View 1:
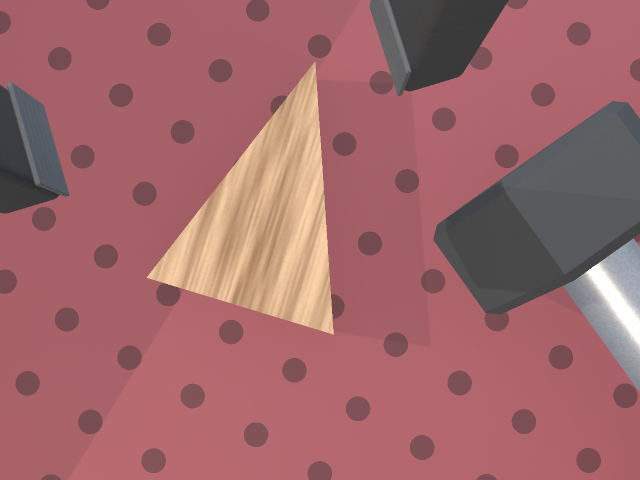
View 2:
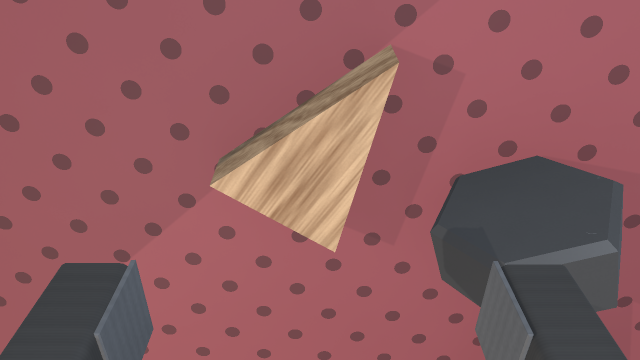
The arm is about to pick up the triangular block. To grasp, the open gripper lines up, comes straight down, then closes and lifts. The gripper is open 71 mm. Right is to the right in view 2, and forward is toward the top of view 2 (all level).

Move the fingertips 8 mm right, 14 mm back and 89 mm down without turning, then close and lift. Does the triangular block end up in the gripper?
No.
